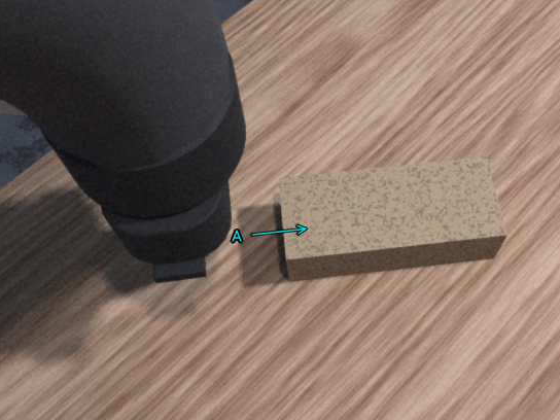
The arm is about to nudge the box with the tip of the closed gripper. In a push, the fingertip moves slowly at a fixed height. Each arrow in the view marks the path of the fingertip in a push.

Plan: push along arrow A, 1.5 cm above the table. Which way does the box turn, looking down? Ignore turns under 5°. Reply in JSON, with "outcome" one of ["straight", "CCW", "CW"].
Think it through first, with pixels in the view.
The push goes from [252, 234] to [305, 228].
In the view, it goes mostly right.
The center of mass is at [388, 219].
The push's line passes through the center of mass.
Pushing right, through the center of mass, slides it with almost no turn.
Answer: {"outcome": "straight"}
